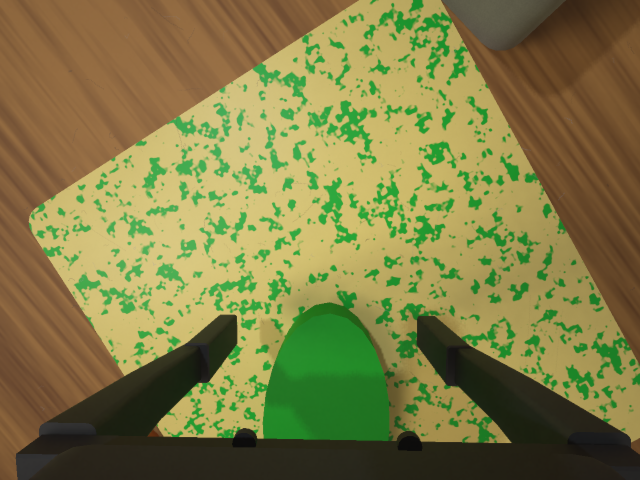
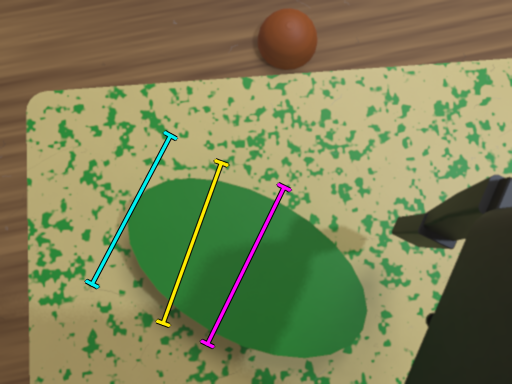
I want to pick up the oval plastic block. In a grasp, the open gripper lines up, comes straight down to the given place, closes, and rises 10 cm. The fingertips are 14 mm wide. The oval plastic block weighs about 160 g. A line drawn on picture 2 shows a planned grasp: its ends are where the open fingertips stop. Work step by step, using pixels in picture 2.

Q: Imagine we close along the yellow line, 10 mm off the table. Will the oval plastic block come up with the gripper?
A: Open fingertips: (163, 323) and (221, 162)
Way in: clear.
The fingers overlap it by 12 mm from their tips.
Width at the pads: 71 mm
Once gripped, the pads press on it about 15° from head-on.
Weight: about 160 g
Center of mass: (246, 264), 33 mm horizontally from the middle of where it's gripped
The pads can hold that.
Answer: Yes
